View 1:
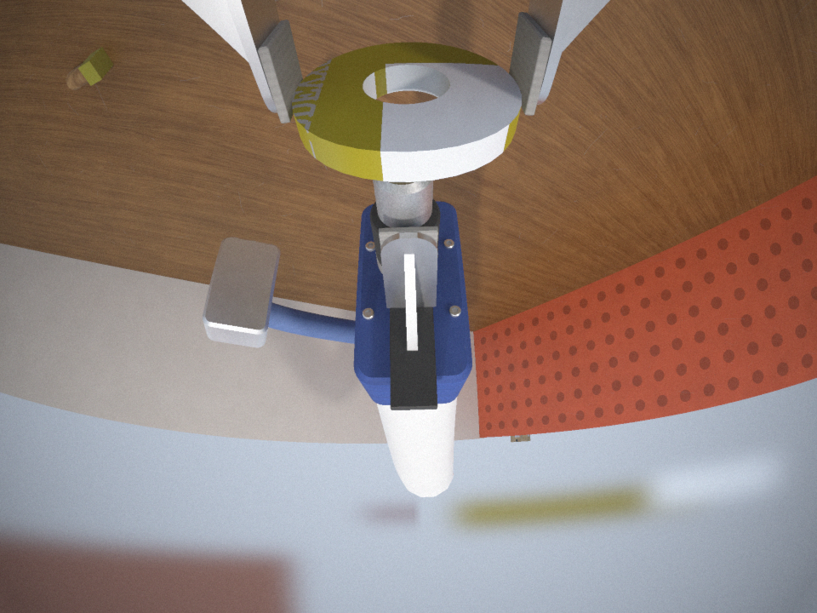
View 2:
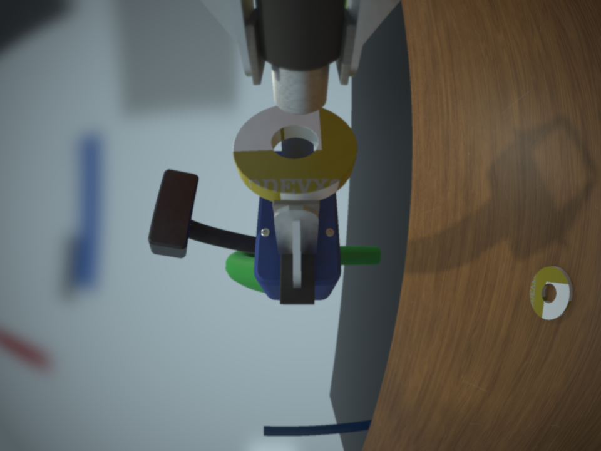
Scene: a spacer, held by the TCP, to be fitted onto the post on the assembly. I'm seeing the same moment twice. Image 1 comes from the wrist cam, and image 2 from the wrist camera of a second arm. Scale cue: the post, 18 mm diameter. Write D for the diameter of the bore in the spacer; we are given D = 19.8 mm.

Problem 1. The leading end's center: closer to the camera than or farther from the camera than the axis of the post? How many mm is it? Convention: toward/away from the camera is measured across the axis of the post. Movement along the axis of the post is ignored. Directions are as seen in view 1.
closer, 2 mm

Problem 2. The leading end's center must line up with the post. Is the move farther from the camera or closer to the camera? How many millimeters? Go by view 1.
farther, 2 mm

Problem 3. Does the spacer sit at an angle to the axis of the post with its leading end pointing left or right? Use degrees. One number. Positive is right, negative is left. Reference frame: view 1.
0
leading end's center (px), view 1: [407, 110]
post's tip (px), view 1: [402, 168]
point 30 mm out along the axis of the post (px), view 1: [397, 77]
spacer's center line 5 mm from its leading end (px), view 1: [406, 92]
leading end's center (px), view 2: [294, 141]
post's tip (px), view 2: [300, 102]
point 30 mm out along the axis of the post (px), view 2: [300, 156]
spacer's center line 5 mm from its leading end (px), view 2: [295, 149]
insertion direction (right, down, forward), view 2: [0.00, -0.44, -0.90]
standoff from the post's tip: 22 mm
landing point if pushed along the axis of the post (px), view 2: [293, 99]
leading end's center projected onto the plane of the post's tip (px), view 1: [409, 173]

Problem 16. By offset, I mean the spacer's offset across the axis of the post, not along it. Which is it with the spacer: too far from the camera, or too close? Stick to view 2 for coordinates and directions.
Too far from the camera, 2 mm.
